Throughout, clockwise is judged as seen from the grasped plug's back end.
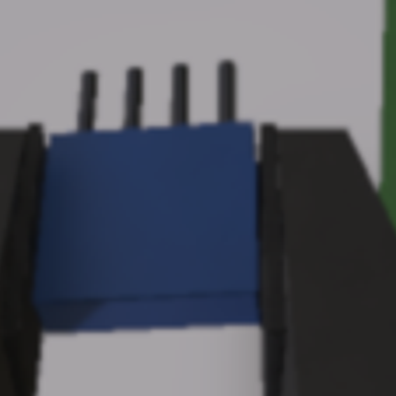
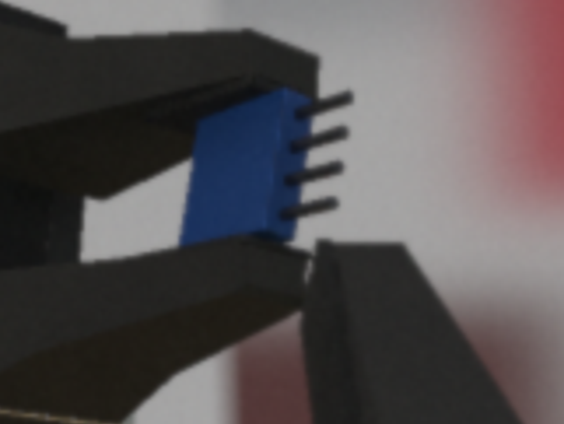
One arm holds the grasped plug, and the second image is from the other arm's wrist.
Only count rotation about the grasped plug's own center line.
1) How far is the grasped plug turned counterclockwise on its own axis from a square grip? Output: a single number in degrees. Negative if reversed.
6
